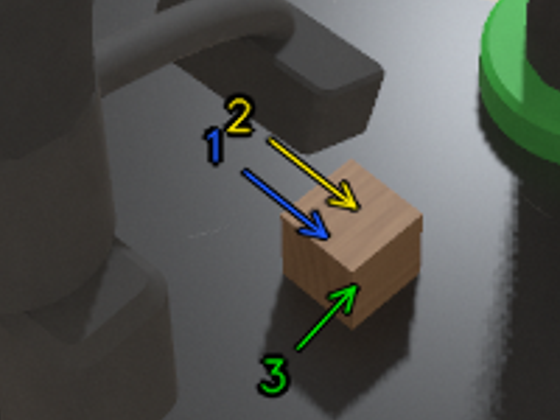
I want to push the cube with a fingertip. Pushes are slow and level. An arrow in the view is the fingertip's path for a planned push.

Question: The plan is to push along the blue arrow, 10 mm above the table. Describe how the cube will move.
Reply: It slides along with almost no turn.
